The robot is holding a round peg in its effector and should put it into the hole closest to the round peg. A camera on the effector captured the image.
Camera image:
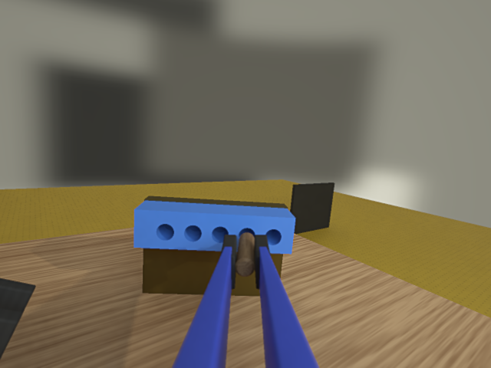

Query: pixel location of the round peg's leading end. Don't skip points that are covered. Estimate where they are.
(246, 239)

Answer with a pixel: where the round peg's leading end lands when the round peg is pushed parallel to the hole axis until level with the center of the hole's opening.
(246, 237)

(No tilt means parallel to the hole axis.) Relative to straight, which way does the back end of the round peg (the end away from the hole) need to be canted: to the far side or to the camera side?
Far side

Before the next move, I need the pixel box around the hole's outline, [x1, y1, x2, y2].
[238, 227, 255, 244]

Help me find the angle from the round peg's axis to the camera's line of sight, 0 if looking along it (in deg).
19°

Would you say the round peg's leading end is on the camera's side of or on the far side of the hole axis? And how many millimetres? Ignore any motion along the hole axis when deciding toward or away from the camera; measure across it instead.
far side, 0.8 mm

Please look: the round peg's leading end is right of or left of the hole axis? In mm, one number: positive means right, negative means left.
-0.5

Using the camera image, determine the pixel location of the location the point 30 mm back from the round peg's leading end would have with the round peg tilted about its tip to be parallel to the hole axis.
(252, 262)

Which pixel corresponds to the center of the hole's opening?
(246, 236)

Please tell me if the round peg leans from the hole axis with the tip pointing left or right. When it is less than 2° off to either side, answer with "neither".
right

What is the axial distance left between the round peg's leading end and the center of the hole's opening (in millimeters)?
3.1 mm

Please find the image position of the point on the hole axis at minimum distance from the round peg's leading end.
(247, 237)

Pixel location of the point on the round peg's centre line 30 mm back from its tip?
(245, 260)
